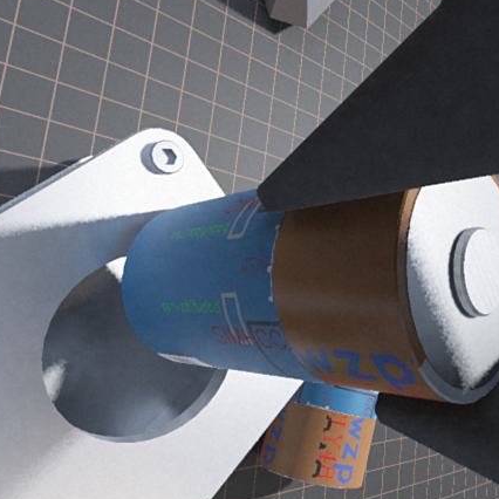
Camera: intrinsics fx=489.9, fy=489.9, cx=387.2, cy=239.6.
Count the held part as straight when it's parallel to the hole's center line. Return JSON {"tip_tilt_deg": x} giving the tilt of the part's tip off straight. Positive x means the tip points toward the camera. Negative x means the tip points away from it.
{"tip_tilt_deg": 4}
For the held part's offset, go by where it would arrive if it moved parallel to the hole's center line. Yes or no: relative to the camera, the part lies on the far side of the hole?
Yes
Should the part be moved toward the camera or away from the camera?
toward the camera
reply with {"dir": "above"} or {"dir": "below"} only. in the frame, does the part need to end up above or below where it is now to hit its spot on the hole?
{"dir": "below"}
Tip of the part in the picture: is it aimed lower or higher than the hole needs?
lower
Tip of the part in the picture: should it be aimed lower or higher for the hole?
higher
